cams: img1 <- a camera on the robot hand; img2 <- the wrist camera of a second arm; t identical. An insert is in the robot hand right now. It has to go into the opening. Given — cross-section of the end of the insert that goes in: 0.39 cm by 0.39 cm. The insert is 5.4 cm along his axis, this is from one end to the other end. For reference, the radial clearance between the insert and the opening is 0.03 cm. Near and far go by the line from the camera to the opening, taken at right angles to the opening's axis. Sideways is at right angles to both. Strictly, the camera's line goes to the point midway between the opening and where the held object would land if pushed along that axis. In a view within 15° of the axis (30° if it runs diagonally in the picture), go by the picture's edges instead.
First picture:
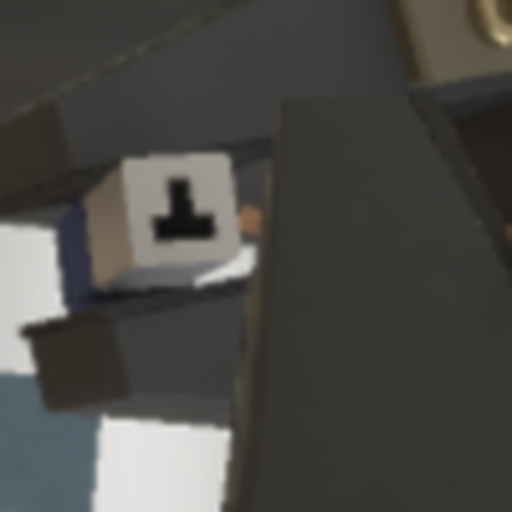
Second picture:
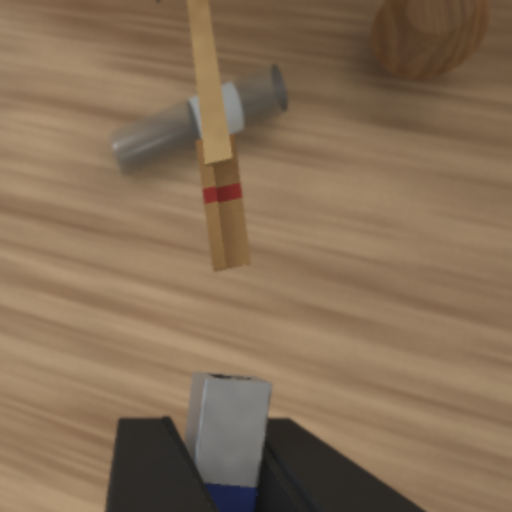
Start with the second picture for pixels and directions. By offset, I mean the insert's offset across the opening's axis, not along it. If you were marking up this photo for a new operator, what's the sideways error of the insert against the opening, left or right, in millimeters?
Left, 1 mm
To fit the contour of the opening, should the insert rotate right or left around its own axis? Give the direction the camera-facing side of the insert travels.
right
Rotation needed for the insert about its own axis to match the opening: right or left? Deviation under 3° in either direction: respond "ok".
right
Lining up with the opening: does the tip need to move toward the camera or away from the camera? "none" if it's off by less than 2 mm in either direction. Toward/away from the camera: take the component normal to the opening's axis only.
away
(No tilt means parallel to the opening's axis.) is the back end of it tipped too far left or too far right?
left
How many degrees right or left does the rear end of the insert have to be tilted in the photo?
14.0° right.
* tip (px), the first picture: (272, 202)
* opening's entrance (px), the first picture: (181, 208)
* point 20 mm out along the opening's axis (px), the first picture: (271, 147)
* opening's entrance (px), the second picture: (231, 377)
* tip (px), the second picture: (231, 267)
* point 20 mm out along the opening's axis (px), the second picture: (255, 199)
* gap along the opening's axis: 12 mm
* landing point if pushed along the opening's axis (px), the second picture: (217, 378)
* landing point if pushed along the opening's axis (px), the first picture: (216, 235)
